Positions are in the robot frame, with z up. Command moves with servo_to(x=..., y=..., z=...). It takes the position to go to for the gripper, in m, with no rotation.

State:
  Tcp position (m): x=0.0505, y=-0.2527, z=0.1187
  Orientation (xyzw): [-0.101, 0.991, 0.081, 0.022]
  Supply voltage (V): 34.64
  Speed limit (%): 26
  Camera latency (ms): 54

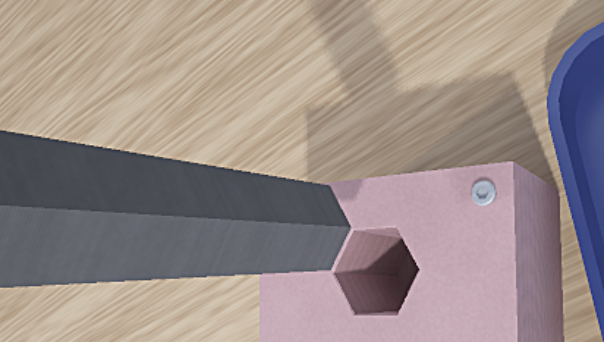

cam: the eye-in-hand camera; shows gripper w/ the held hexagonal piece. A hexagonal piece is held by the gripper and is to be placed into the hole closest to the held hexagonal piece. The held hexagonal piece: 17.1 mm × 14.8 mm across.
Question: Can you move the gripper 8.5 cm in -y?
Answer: servo_to(x=0.0505, y=-0.3377, z=0.1187)
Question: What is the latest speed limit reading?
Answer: 26%
